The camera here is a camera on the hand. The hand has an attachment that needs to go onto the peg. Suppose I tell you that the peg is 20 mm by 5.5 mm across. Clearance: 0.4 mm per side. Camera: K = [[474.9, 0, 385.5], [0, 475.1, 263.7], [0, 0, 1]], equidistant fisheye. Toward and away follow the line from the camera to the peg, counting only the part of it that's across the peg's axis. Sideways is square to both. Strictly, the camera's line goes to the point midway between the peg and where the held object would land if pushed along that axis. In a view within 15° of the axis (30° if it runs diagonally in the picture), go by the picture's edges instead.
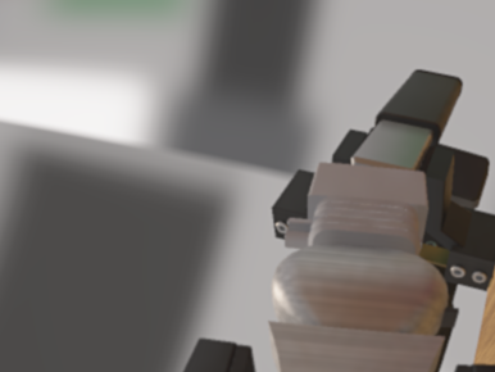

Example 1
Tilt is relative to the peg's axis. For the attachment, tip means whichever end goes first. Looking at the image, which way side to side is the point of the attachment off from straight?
Left
